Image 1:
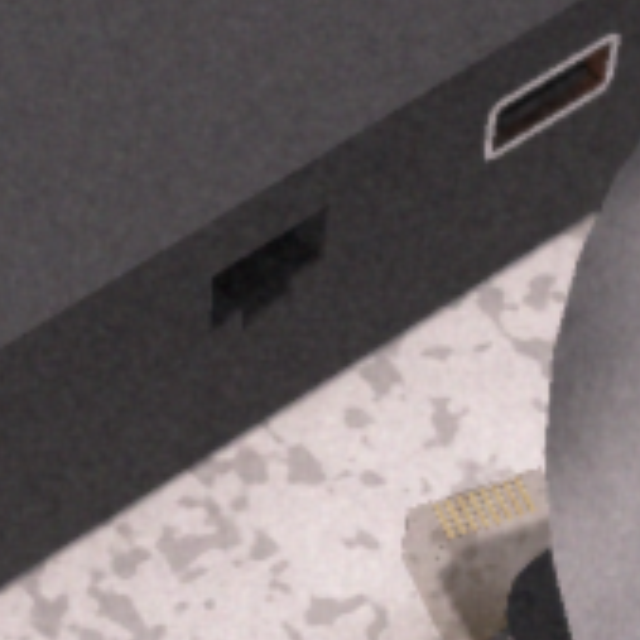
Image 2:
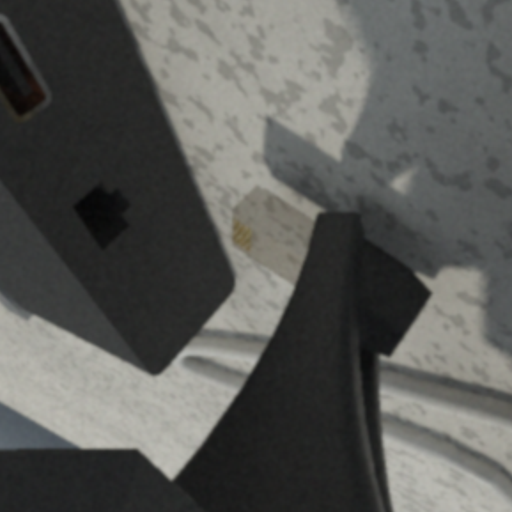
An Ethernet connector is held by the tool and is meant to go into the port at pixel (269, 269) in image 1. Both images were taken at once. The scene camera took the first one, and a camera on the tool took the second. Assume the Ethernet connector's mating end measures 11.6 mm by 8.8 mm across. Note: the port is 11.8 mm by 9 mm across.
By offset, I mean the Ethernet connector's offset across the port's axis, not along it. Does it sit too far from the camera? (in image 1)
Yes.
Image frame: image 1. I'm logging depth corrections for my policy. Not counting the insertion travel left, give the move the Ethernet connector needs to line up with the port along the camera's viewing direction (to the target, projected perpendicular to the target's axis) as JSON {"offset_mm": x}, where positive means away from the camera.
{"offset_mm": -10}
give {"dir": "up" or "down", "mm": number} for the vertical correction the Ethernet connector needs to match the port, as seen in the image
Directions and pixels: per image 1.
{"dir": "up", "mm": 2}
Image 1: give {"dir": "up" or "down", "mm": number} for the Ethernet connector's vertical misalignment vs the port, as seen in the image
{"dir": "down", "mm": 2}
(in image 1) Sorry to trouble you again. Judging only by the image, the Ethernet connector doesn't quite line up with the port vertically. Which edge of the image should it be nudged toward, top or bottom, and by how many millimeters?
Top, 2 mm
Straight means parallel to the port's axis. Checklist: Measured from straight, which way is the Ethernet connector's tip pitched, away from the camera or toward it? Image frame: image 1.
The tip is pitched 9° away from the camera.
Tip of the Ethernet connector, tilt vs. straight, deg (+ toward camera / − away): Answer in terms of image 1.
-9°
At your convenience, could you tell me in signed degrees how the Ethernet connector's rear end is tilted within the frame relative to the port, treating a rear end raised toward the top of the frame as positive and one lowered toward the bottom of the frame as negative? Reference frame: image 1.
-15°
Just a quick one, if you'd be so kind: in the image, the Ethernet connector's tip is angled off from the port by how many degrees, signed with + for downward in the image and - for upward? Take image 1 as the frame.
-15°
